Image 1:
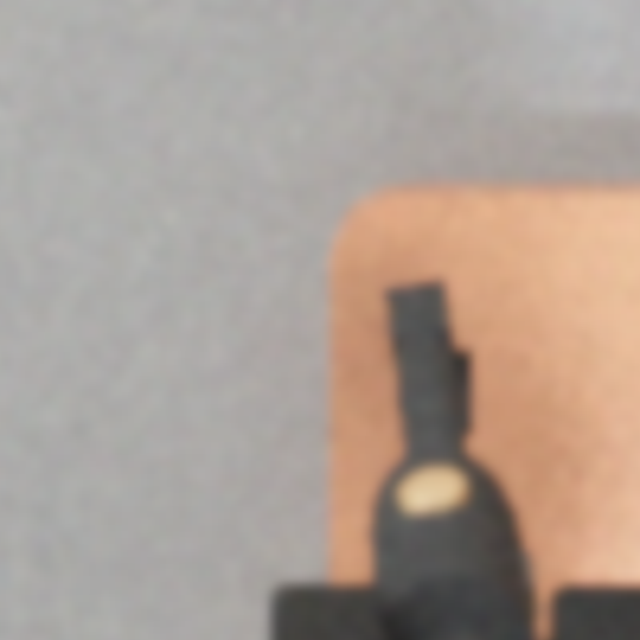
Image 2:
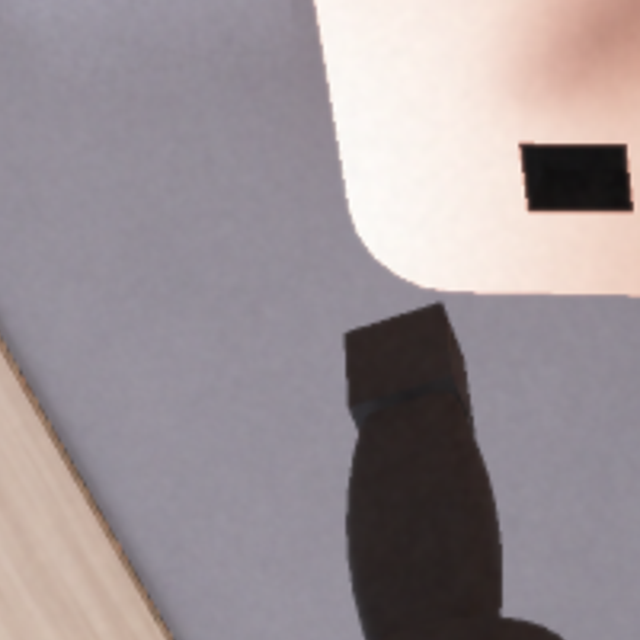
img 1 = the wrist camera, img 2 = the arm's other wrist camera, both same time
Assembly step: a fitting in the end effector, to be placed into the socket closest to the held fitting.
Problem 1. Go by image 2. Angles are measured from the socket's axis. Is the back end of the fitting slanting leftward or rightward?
It slants rightward.
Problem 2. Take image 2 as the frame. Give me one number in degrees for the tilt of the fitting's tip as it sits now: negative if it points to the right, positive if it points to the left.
+15.7°
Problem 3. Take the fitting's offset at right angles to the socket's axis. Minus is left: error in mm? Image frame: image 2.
-7.8 mm
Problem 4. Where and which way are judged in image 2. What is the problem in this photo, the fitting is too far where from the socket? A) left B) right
A
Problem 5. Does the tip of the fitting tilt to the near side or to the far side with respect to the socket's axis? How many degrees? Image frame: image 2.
Far side, 7.7°
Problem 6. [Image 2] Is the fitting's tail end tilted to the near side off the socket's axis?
Yes
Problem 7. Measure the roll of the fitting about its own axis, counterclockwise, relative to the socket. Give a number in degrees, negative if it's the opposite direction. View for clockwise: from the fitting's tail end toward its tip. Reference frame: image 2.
11.0
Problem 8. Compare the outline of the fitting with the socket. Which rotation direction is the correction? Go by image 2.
Clockwise
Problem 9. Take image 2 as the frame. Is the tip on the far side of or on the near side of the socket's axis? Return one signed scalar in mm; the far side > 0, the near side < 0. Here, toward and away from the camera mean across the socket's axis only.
7.1
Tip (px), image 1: (421, 320)
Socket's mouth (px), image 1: (441, 391)
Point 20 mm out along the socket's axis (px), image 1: (454, 429)
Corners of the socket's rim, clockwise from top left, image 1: (409, 348), (474, 348), (473, 435), (408, 435)
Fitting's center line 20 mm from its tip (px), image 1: (433, 424)
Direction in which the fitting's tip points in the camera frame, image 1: [0.00, -0.51, 0.86]
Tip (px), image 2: (404, 344)
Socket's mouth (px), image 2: (576, 178)
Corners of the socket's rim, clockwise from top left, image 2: (518, 143), (626, 143), (634, 213), (527, 212)
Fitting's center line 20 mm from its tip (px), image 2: (420, 503)
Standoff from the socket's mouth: 19.8 mm
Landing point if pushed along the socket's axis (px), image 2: (462, 209)
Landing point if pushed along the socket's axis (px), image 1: (411, 292)
